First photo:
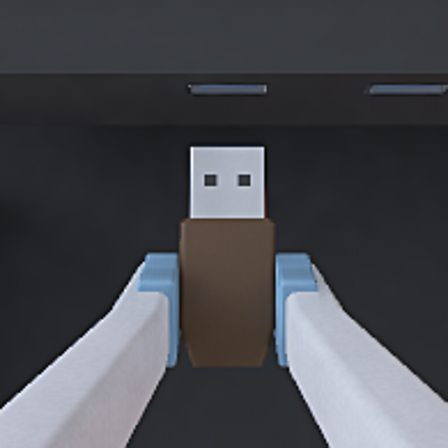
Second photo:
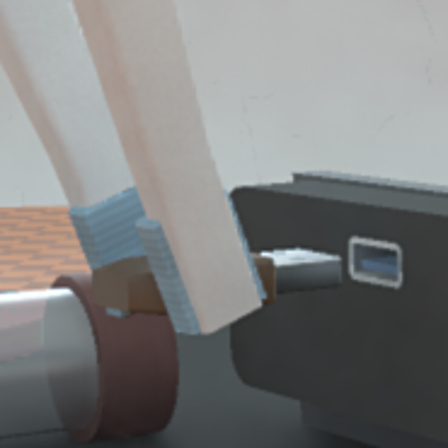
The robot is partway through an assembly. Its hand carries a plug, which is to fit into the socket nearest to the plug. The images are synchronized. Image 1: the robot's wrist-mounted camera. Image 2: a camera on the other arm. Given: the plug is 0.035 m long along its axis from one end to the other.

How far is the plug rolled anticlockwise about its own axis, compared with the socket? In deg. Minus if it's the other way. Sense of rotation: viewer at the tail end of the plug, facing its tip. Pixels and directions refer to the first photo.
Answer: 0
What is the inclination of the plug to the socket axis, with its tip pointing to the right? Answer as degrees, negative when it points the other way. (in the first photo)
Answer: 0
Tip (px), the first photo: [227, 148]
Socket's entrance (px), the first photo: [228, 89]
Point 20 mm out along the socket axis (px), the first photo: [228, 209]
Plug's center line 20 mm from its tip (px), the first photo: [227, 271]
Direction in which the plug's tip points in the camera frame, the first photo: [0.00, -0.99, 0.15]
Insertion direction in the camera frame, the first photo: [0.00, -0.99, 0.15]
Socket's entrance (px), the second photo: [375, 262]
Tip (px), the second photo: [320, 267]
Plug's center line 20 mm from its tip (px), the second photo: [203, 280]
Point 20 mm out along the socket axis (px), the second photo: [262, 274]
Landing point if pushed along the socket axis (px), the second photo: [374, 261]
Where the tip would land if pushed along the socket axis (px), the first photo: [227, 89]
